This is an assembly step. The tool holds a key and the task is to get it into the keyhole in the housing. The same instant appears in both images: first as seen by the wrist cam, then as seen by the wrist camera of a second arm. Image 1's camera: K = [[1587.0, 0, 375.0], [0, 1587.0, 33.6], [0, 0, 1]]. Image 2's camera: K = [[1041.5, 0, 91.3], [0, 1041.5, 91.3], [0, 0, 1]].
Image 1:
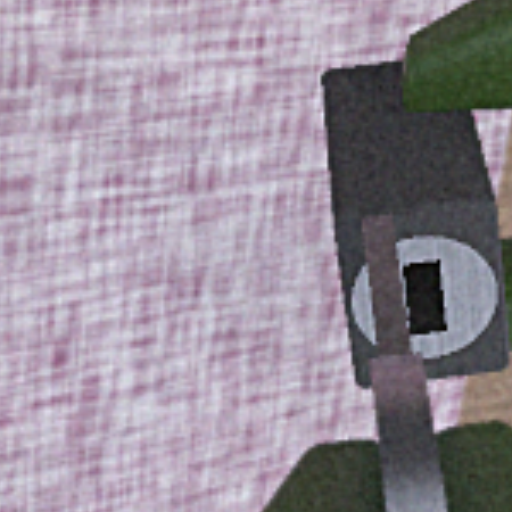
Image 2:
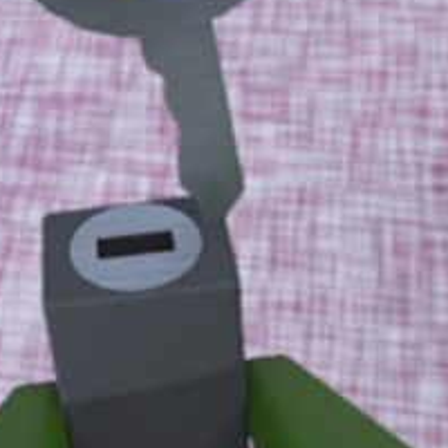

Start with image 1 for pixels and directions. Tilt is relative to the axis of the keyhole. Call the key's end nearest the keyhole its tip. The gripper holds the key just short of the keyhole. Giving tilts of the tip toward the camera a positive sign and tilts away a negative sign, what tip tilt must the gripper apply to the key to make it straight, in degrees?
-7°
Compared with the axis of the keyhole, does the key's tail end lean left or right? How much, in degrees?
0°
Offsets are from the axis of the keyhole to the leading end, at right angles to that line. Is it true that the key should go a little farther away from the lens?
Yes
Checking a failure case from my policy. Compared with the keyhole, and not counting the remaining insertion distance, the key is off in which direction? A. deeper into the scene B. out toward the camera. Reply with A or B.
B
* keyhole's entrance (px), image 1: [424, 298]
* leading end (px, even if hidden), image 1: [377, 225]
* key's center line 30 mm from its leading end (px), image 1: [413, 494]
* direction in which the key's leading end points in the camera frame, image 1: [-0.08, -0.53, 0.85]
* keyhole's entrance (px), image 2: [135, 244]
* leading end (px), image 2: [214, 211]
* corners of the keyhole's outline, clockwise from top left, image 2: [95, 238], [172, 229], [176, 251], [97, 260]
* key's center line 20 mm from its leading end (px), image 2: [177, 42]
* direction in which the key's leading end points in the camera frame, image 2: [0.23, 0.82, 0.52]
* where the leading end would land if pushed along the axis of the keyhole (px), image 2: [214, 213]
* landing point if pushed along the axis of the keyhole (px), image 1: [377, 224]
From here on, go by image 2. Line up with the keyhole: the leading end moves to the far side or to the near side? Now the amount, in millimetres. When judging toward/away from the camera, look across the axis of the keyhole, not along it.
near side, 3.8 mm
